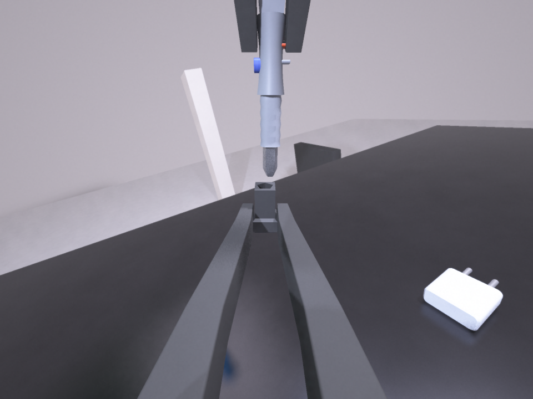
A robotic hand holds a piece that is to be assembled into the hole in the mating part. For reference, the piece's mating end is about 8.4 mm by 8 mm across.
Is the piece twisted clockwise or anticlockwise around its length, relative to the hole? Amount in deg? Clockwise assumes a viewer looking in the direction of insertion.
Unclear from this view: probably between 15.0° clockwise and 19.0° anticlockwise. I'd look again from closer, or from another side.
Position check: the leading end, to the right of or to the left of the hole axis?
right
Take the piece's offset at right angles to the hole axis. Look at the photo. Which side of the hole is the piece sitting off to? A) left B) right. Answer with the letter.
B
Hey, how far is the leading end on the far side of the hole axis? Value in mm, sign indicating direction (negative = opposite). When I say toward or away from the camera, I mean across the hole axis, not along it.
0.1
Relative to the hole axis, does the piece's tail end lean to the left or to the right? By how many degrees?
0.0°
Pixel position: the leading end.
(270, 175)
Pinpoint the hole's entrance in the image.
(265, 185)
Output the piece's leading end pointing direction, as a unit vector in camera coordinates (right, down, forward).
[0.00, 0.89, 0.46]
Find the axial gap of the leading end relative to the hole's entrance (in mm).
6.6 mm
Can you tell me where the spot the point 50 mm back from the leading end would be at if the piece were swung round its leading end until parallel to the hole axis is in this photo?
(270, 80)
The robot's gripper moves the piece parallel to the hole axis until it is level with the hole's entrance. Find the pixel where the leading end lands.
(269, 185)
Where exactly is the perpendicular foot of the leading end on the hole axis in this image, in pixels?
(265, 175)
